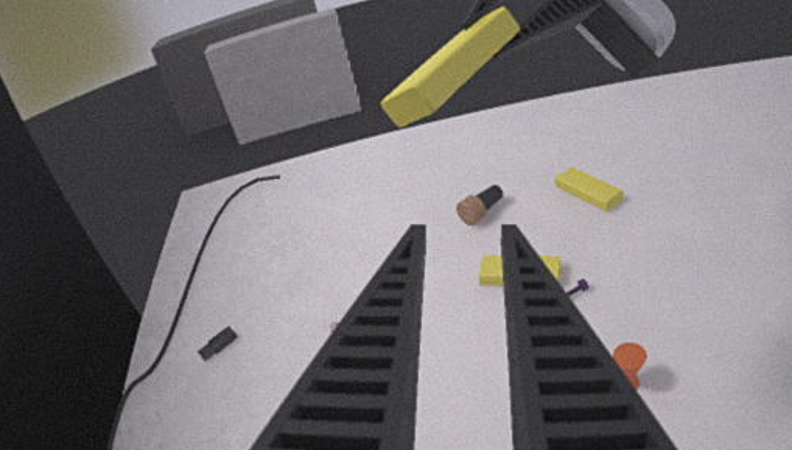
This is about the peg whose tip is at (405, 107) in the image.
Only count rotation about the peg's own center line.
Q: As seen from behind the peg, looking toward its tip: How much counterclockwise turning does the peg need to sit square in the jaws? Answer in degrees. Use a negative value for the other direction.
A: -15
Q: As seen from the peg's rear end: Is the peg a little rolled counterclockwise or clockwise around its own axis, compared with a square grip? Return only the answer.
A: counterclockwise
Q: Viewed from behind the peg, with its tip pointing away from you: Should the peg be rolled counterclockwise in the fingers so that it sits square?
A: no
